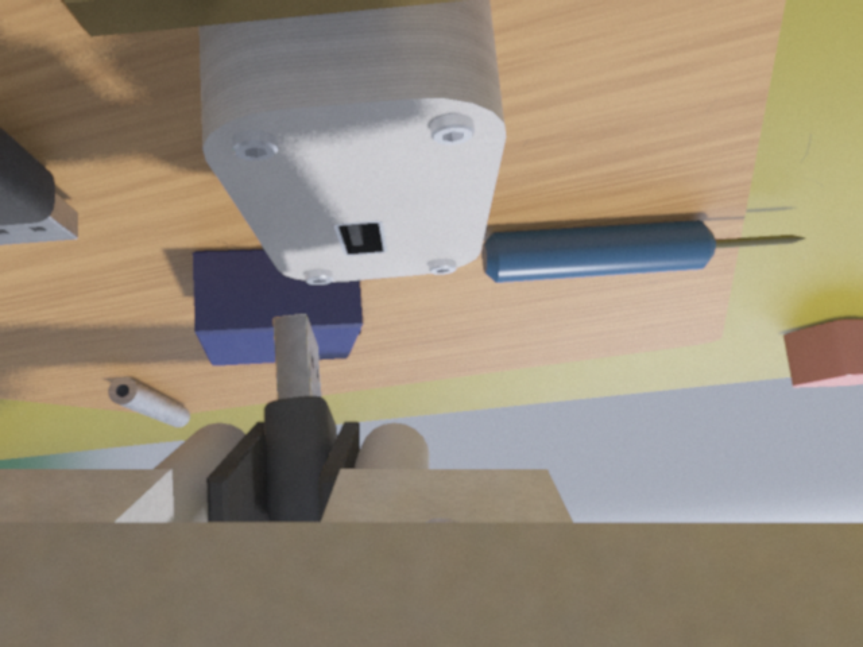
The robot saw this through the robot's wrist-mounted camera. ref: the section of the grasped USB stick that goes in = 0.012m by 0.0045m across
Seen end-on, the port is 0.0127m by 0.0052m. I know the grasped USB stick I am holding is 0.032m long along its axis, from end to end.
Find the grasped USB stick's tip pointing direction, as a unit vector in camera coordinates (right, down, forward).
[-0.12, -0.92, 0.38]
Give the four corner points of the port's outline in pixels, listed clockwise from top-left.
(337, 224), (379, 221), (384, 251), (347, 255)
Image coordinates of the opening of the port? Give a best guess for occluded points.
(362, 239)
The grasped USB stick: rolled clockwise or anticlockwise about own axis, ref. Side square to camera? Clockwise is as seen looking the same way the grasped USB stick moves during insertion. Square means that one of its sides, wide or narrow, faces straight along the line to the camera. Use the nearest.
Anticlockwise
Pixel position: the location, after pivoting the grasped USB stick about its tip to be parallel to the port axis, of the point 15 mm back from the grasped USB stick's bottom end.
(302, 439)
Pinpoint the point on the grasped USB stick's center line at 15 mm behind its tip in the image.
(303, 435)
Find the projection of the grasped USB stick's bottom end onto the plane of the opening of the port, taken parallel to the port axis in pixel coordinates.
(292, 264)
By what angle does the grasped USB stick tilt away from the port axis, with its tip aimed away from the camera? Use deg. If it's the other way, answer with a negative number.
11
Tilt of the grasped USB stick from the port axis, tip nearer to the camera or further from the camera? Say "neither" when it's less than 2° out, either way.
Further
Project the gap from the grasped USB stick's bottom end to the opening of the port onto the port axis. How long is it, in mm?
9.9 mm
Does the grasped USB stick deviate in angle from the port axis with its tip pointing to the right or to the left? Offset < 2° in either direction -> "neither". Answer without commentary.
neither
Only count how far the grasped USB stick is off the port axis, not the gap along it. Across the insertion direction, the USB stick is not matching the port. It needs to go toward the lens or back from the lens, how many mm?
Toward the lens, 9.5 mm.
